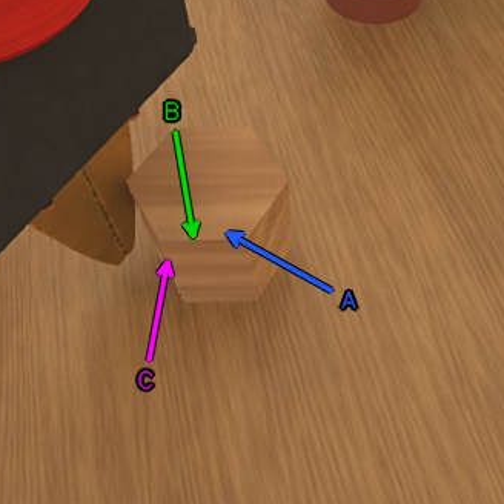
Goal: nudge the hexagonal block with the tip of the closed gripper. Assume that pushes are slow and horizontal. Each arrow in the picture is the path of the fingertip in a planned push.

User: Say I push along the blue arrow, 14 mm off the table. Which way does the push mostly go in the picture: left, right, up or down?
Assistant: left

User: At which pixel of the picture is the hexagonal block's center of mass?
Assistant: [216, 218]

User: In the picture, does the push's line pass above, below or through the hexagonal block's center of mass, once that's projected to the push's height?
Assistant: Through it

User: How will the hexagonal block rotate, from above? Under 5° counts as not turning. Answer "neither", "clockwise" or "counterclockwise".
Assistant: neither
